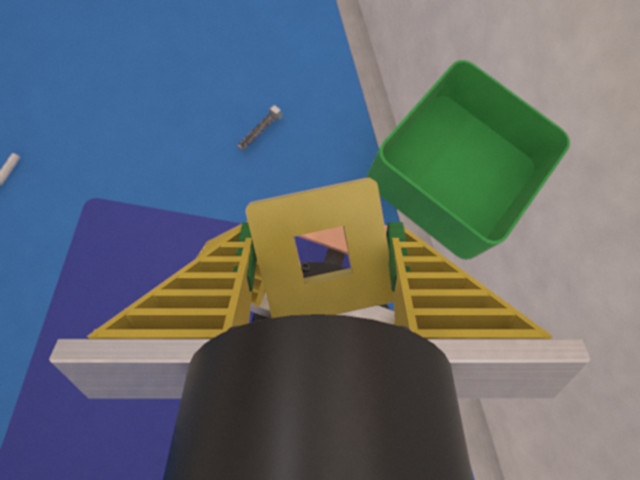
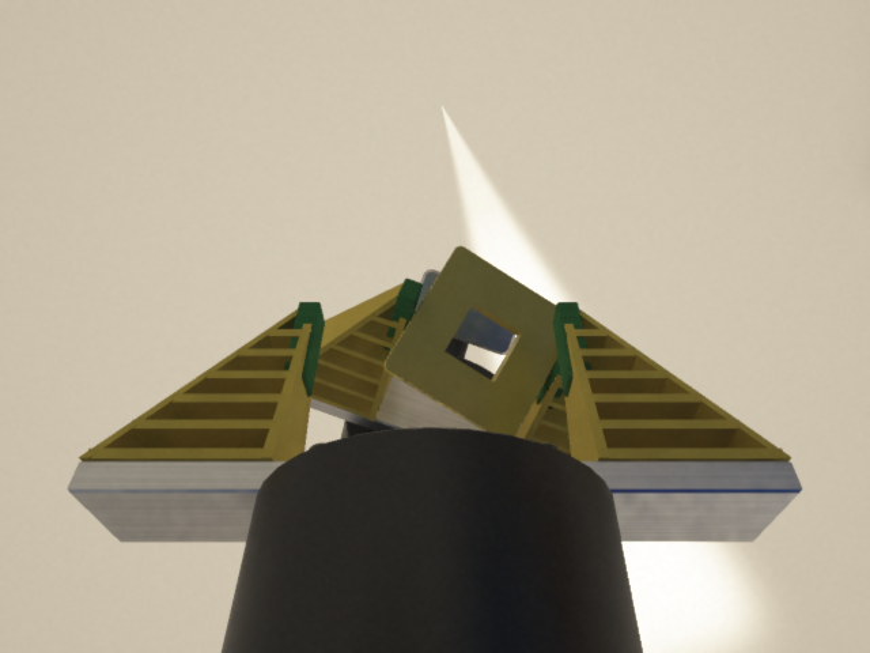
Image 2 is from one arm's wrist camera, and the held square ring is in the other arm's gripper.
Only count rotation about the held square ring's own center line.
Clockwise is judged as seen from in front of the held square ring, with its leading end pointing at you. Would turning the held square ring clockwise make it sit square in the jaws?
No
